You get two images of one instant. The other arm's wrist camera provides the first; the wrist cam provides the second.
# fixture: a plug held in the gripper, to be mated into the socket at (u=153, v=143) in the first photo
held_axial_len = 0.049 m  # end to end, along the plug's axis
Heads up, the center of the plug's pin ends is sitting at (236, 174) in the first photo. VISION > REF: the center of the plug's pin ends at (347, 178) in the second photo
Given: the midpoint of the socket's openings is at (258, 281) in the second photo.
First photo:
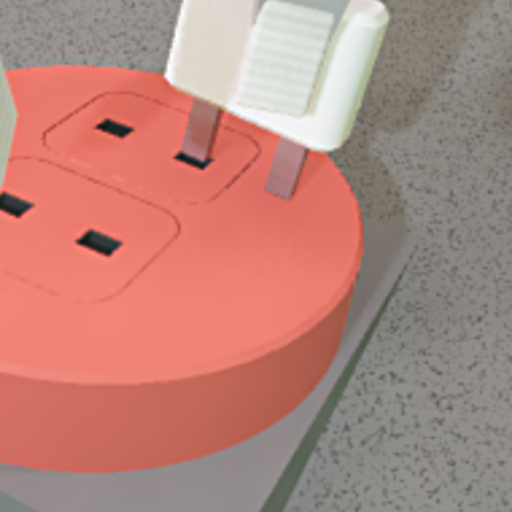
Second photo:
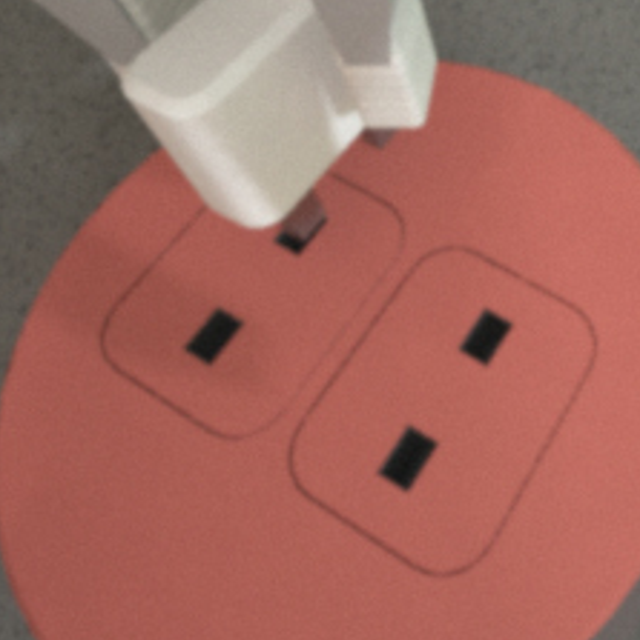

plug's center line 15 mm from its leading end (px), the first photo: (252, 118)
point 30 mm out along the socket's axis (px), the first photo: (166, 30)
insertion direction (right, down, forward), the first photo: [-0.15, 0.86, 0.49]
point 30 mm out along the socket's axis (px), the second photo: (191, 211)
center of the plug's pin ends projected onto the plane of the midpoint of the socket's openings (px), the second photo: (349, 181)
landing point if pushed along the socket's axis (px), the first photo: (235, 178)
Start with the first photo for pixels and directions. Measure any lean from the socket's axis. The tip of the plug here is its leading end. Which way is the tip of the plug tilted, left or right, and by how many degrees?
Left, 6 degrees
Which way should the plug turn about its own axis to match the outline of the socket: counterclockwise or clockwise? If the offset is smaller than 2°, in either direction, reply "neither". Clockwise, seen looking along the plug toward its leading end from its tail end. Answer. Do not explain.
neither
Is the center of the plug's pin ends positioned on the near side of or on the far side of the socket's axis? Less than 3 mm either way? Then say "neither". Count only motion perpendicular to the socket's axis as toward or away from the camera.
near side
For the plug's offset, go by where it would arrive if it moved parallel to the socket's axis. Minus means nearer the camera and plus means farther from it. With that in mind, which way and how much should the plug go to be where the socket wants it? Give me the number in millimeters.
+11 mm
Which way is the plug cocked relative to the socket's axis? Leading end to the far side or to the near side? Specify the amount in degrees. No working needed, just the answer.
near side, 3°
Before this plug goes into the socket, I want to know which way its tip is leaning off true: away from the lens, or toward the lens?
Toward the lens
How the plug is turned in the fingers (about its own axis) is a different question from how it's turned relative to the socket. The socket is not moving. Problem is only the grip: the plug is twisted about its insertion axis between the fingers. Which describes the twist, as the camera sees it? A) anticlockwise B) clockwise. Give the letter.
B
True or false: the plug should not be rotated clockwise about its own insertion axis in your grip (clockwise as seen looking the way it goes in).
True
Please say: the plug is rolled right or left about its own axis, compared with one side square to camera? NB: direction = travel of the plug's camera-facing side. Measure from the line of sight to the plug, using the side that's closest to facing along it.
left
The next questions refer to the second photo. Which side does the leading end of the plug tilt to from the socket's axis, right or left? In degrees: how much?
right, 2°
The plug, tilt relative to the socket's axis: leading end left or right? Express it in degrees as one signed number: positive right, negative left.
2
